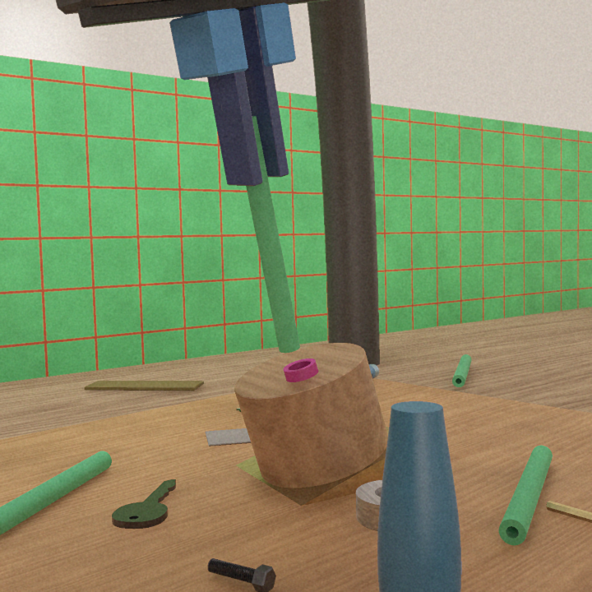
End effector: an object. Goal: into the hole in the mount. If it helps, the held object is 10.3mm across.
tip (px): (289, 348)
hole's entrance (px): (299, 365)
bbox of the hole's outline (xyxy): [288, 360, 310, 369]
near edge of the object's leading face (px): (290, 352)
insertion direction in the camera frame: [0.27, 0.94, 0.21]
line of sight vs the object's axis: 69 degrees
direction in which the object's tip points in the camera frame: [0.18, 0.94, 0.29]
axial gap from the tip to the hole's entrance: 11.3 mm
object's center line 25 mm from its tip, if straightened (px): (275, 299)
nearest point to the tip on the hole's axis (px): (292, 343)
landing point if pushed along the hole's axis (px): (296, 370)

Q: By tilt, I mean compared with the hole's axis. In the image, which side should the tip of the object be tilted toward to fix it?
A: Right

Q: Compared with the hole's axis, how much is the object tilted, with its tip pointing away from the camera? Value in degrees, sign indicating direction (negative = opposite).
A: 5

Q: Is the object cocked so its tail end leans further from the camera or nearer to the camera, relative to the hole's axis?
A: nearer

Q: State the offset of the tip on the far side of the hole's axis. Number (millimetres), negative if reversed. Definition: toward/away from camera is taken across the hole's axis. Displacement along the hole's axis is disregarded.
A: -6.7

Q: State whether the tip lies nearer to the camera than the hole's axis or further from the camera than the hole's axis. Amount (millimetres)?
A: 6.7 mm nearer
